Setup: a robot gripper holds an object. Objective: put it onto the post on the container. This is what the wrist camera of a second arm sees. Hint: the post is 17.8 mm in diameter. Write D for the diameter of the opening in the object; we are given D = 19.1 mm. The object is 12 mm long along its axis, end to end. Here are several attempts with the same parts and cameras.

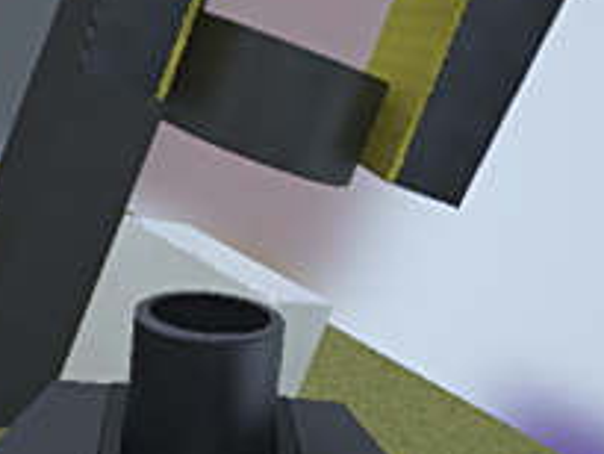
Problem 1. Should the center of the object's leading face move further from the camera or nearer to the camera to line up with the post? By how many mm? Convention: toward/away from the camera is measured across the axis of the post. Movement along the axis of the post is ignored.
further, 3.0 mm
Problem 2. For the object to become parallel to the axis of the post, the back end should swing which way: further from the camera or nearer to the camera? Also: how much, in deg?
nearer, 2 degrees
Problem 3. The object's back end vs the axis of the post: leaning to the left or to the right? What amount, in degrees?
right, 15 degrees
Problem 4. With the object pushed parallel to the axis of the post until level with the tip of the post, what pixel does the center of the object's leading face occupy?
(230, 323)

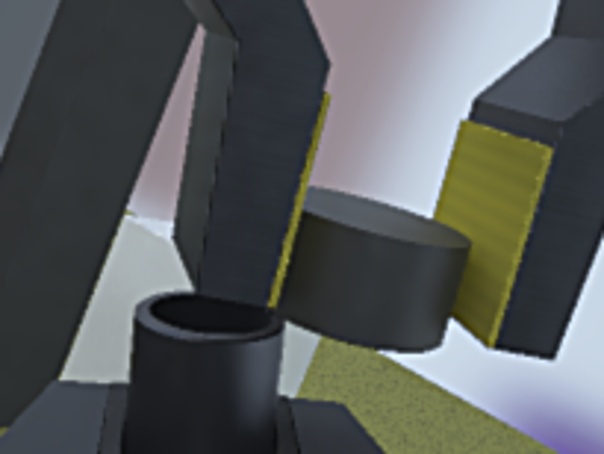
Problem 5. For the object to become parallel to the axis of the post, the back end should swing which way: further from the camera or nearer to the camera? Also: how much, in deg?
nearer, 2 degrees
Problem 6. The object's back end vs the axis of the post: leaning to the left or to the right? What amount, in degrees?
right, 8 degrees
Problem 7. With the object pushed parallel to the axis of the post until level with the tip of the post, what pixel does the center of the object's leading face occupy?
(339, 327)

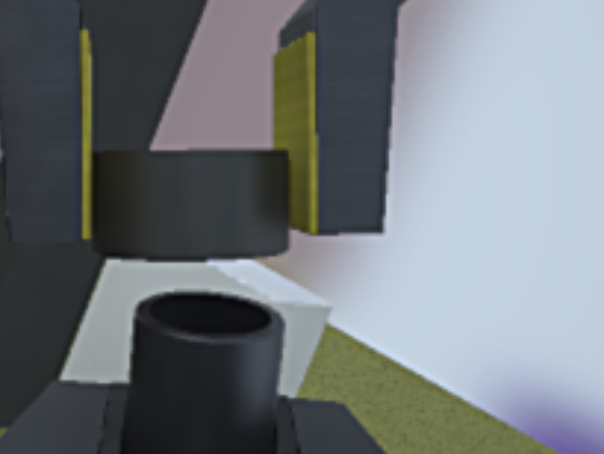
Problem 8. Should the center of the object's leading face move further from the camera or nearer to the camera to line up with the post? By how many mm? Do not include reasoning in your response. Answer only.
nearer, 3.6 mm
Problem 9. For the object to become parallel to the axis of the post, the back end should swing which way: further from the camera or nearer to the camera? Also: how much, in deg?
nearer, 9 degrees
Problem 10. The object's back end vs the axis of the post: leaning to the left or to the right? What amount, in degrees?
left, 6 degrees
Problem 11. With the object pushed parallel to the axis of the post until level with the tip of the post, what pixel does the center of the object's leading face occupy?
(186, 301)

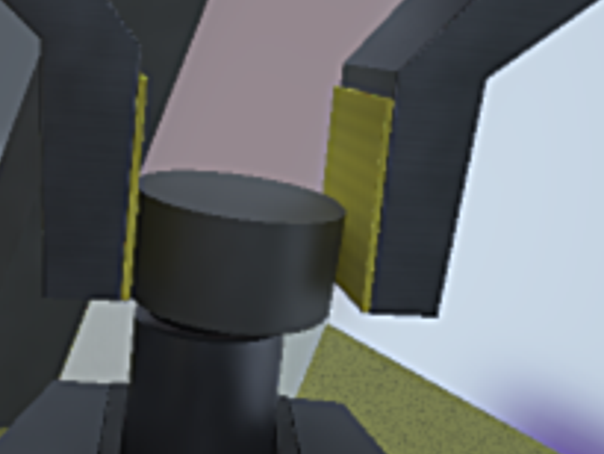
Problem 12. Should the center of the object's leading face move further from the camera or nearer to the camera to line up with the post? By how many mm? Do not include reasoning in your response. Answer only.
further, 2.5 mm
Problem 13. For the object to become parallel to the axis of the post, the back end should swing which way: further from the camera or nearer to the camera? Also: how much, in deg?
further, 1 degree
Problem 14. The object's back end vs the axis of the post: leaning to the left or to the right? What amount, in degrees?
right, 2 degrees
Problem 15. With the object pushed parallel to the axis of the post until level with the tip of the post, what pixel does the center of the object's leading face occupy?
(223, 321)

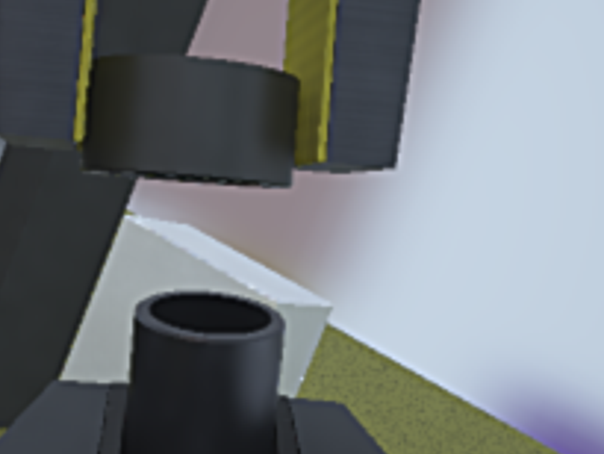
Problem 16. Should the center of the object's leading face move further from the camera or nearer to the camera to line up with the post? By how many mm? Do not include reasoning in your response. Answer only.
further, 2.2 mm
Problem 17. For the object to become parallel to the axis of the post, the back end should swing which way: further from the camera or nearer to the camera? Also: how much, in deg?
nearer, 12 degrees
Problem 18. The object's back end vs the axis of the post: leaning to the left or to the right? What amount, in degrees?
left, 1 degree
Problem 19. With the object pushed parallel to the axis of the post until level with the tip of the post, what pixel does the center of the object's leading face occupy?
(173, 315)

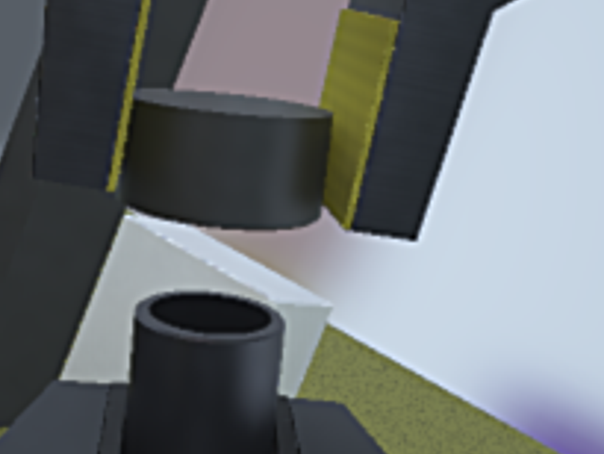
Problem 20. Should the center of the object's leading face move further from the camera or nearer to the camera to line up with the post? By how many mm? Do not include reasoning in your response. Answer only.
nearer, 0.5 mm
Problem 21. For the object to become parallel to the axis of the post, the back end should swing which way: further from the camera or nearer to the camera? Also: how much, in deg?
0 degrees
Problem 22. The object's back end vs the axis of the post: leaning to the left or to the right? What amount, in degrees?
0 degrees
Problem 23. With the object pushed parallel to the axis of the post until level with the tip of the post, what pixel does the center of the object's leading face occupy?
(208, 311)

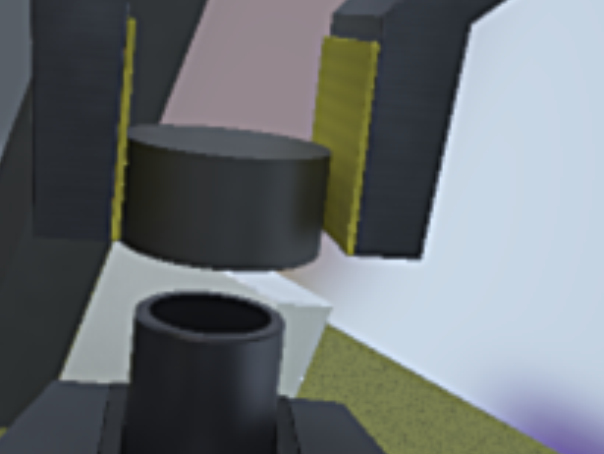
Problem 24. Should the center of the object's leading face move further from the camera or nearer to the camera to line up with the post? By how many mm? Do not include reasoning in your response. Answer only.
0.0 mm
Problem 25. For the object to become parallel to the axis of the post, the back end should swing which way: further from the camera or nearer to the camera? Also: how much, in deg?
0 degrees
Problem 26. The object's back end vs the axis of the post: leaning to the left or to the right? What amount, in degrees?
0 degrees
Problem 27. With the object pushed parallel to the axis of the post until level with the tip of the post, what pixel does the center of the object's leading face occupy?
(210, 312)

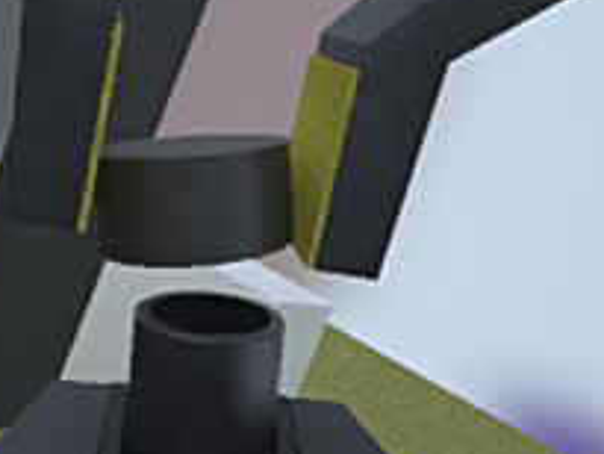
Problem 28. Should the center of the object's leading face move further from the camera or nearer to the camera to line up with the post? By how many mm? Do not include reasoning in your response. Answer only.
nearer, 4.1 mm
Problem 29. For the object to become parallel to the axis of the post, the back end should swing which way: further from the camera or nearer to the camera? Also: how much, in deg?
nearer, 2 degrees
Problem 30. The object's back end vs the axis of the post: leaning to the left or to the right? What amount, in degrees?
left, 9 degrees
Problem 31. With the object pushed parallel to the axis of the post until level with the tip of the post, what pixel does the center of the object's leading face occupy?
(190, 300)
